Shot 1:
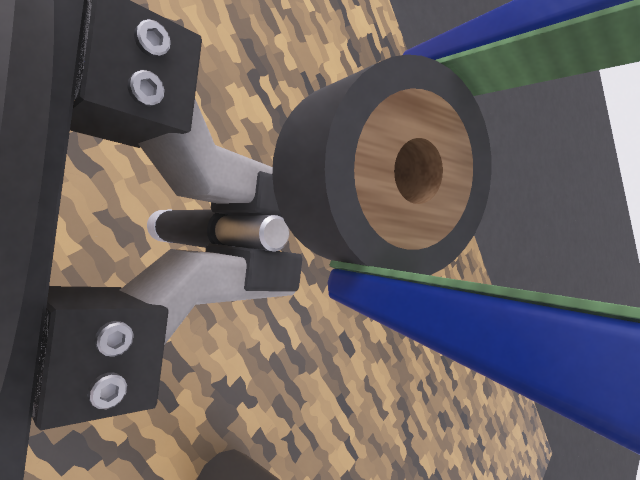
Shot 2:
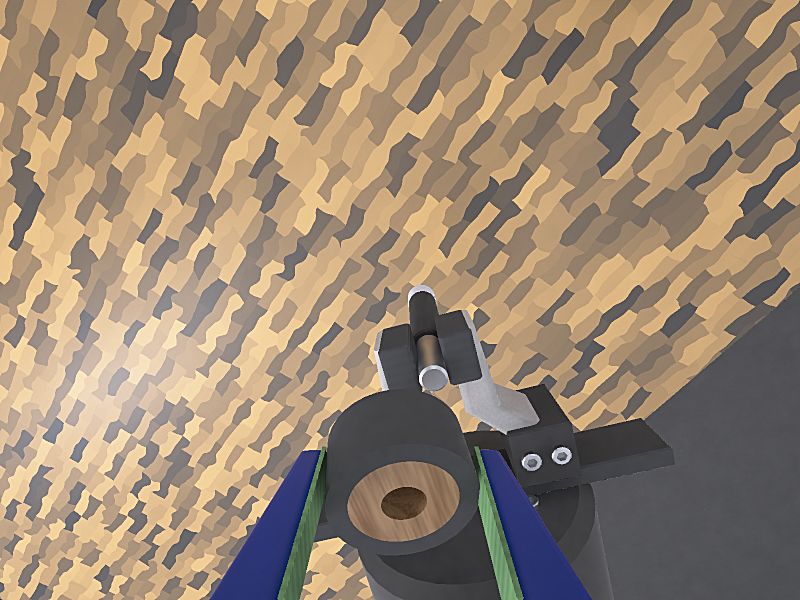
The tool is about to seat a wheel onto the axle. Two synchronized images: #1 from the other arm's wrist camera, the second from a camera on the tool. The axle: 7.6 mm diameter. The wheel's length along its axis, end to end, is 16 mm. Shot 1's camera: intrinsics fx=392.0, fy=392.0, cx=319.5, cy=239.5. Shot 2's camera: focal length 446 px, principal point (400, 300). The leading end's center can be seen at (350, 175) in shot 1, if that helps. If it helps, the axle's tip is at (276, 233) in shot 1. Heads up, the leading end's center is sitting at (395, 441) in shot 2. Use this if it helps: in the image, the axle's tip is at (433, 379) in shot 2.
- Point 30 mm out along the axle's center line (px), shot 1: (387, 241)
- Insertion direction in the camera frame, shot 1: [-0.64, -0.05, 0.77]
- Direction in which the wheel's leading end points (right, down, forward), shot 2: [-0.11, -0.43, 0.89]
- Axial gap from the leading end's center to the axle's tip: 21.3 mm
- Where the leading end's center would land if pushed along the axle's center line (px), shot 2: (395, 391)
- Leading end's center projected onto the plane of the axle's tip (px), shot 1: (279, 183)
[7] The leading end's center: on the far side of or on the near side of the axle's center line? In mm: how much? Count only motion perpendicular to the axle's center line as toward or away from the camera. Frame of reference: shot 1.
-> Far side, 1.0 mm
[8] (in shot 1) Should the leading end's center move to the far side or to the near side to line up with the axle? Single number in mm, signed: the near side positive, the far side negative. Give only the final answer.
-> +1.0
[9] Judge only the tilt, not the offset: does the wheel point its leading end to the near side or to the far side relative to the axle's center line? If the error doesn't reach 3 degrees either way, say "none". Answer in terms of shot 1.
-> Far side
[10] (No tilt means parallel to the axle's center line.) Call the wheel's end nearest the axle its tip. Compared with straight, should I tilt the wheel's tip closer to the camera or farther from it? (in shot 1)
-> Closer to the camera.
